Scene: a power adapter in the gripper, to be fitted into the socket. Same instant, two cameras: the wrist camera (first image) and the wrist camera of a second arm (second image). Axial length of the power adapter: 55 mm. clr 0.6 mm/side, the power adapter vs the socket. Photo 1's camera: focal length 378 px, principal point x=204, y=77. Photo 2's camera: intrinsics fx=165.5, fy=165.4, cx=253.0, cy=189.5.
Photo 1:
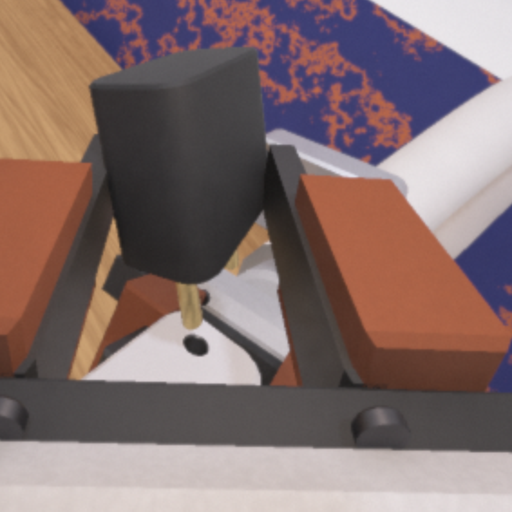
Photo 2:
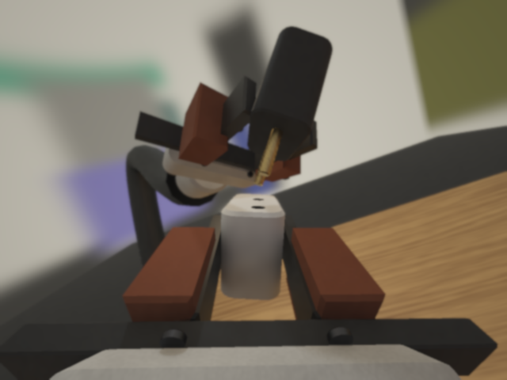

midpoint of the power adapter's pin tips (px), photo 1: x=213, y=291
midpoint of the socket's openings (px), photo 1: x=171, y=368
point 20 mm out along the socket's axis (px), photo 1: x=197, y=280
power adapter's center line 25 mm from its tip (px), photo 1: x=199, y=194
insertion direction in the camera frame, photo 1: [-0.27, 0.96, 0.08]
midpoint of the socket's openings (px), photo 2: x=258, y=202
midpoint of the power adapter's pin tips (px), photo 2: x=260, y=180
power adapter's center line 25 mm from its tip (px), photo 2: x=277, y=127
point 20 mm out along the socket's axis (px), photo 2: x=259, y=161
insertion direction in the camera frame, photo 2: [-0.03, 0.99, 0.13]
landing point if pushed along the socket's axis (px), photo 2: x=259, y=208
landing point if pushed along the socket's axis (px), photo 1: x=199, y=337
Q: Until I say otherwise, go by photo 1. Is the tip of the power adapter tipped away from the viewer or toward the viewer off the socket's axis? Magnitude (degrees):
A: 12° away
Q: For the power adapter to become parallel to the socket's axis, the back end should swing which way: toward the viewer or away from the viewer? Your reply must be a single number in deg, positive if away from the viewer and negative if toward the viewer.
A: 12
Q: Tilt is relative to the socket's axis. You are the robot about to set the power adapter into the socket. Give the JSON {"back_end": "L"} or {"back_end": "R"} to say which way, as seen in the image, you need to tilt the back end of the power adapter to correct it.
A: {"back_end": "R"}
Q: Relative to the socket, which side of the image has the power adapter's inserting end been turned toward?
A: Right
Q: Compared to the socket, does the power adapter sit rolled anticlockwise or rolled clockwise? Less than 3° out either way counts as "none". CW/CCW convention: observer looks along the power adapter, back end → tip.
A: anticlockwise
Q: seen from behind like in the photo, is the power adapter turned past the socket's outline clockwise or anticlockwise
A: anticlockwise
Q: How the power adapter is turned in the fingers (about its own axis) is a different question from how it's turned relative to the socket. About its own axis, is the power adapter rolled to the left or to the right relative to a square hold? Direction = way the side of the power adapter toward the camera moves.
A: left
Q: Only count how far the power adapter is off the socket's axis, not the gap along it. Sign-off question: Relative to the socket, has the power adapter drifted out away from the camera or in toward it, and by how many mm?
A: Out away from the camera, 11.4 mm
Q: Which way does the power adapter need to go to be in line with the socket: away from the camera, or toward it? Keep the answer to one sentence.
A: It needs to go toward the camera.
